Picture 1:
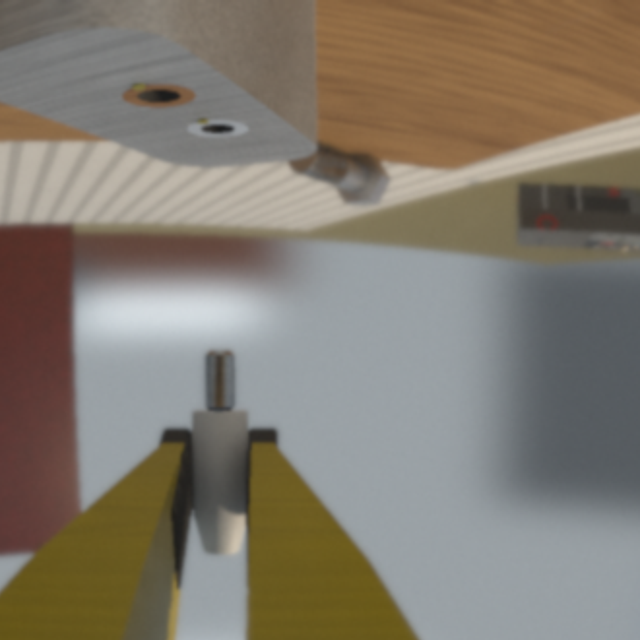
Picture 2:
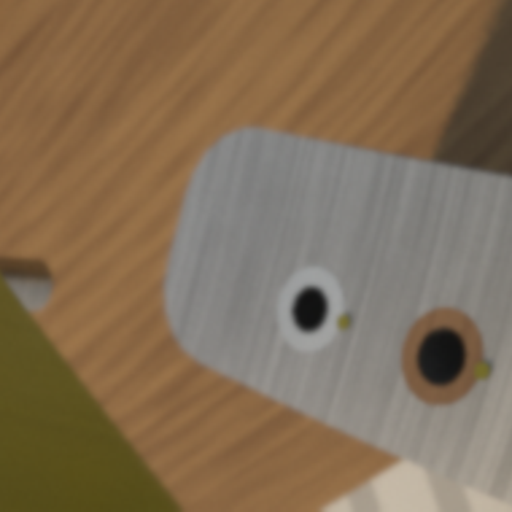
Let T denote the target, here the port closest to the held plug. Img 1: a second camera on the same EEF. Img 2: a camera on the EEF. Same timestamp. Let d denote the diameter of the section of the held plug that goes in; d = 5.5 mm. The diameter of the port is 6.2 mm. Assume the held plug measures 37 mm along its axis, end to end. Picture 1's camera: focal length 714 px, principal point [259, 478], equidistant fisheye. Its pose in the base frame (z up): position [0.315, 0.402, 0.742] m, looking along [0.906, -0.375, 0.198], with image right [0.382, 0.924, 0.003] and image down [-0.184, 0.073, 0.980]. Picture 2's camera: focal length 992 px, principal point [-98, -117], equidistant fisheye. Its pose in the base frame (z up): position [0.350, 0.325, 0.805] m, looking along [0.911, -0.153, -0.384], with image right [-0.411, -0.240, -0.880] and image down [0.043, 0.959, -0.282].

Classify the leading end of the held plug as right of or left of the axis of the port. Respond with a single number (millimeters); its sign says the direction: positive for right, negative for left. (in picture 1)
0.3
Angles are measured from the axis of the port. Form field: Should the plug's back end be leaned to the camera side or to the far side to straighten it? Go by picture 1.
The back end should be leaned 3° to the far side.
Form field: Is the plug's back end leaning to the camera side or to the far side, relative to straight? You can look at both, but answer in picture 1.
The back end leans 3° to the camera side.
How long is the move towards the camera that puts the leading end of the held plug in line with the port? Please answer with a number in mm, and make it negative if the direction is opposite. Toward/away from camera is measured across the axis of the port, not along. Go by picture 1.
2.1
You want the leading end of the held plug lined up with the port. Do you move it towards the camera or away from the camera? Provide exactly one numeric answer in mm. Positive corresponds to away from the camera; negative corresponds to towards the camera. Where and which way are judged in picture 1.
-2.1
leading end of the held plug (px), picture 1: [219, 350]
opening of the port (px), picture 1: [217, 128]
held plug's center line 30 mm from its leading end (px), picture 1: [220, 514]
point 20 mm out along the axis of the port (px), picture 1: [217, 235]
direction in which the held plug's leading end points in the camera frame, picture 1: [0.00, -0.99, -0.15]
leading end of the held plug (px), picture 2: [41, 285]
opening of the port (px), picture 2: [310, 309]
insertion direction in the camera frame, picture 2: [0.88, 0.28, 0.38]
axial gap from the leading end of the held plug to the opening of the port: 40.6 mm
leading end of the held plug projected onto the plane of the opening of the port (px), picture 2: [300, 300]
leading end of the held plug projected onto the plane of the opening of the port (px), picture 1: [219, 131]
